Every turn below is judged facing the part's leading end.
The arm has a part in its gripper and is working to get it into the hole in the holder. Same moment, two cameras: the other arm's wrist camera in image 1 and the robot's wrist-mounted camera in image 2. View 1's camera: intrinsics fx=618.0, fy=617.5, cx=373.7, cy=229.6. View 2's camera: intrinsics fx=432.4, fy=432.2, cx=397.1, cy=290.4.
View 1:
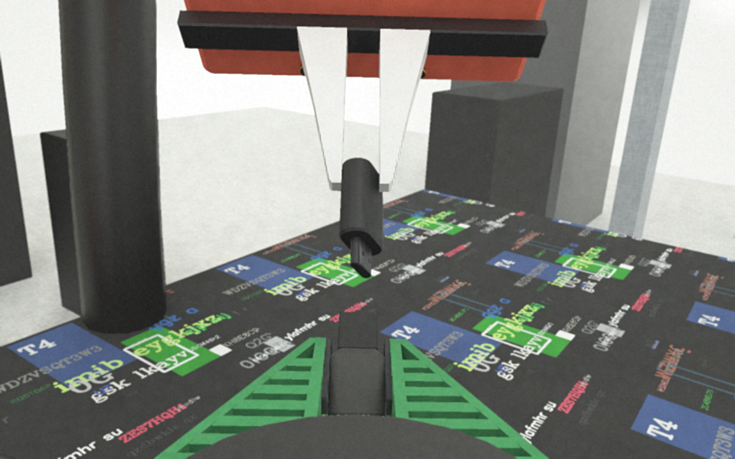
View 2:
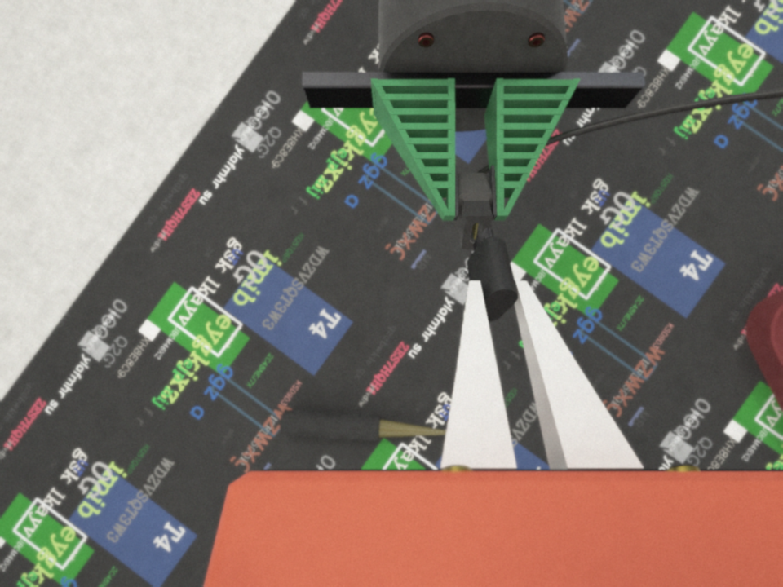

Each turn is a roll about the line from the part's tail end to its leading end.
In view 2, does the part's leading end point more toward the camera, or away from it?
Away
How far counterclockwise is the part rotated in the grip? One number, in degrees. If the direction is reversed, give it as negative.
+24
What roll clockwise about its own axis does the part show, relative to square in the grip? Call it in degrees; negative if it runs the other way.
-24
